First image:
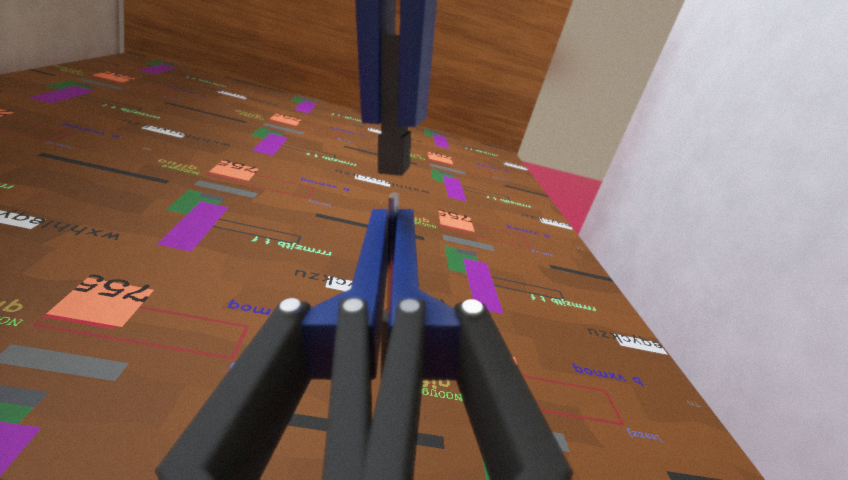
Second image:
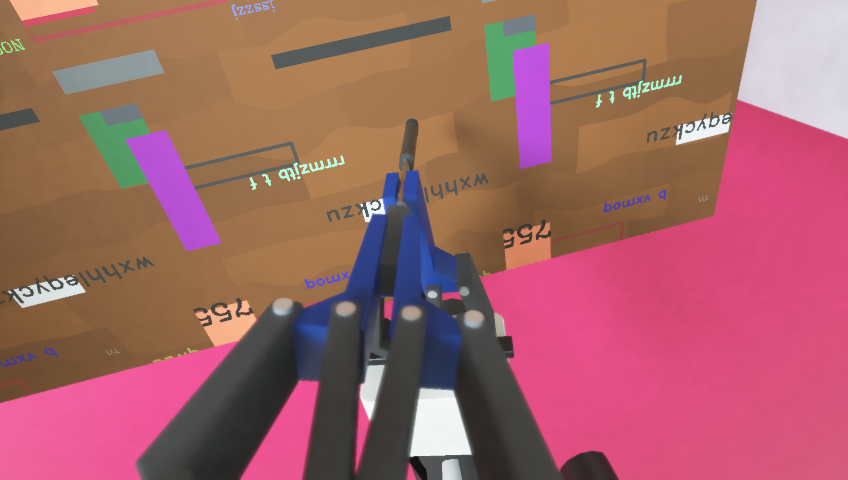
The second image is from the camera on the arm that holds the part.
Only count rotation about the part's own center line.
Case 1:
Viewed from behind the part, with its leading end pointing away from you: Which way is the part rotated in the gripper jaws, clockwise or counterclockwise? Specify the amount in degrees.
0°
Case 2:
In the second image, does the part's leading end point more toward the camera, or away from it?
Away
